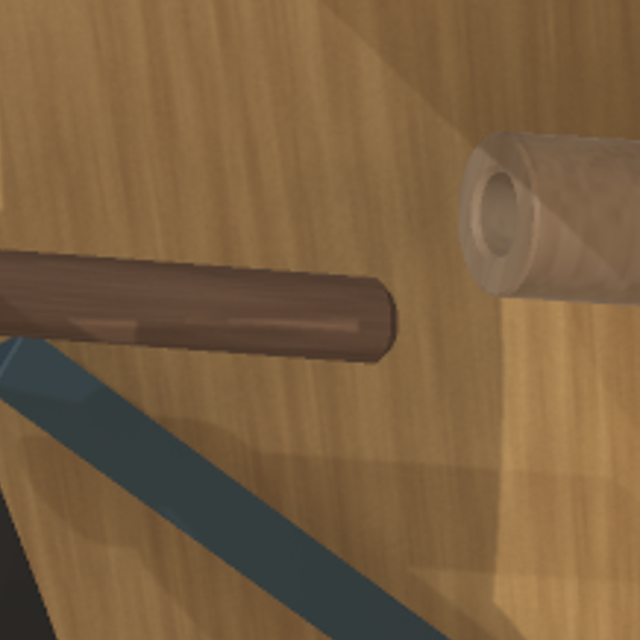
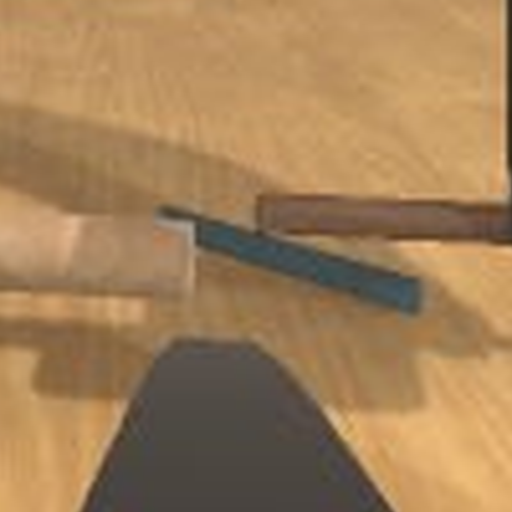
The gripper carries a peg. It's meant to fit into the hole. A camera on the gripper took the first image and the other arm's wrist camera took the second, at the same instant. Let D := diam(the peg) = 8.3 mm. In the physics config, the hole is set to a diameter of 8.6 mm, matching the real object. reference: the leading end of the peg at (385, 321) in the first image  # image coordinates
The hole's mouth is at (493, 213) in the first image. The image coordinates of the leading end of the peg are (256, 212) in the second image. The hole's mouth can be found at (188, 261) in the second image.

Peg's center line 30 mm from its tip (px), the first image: (79, 298)
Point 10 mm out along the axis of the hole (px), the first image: (395, 207)
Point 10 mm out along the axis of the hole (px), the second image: (237, 263)
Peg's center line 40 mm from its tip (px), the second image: (453, 221)
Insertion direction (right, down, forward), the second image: [-0.98, -0.06, 0.19]
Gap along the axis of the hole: 12.6 mm
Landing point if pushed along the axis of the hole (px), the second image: (196, 209)
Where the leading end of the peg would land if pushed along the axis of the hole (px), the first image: (513, 329)
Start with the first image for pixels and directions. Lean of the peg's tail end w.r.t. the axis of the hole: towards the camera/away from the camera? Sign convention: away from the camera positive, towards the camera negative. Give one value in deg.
0
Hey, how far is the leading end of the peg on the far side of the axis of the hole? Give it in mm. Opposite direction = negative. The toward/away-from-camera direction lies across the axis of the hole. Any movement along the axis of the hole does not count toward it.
-4.0
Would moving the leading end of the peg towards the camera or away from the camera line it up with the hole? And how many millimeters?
Away, 4.0 mm
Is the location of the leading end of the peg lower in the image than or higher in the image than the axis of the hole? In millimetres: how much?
Lower, 11.3 mm
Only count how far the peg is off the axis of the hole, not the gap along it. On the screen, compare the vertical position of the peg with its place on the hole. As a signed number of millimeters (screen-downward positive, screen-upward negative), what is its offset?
+11.3 mm
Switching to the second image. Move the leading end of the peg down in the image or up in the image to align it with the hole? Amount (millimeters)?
Down, 10.6 mm
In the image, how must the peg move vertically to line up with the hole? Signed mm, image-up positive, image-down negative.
-10.6 mm
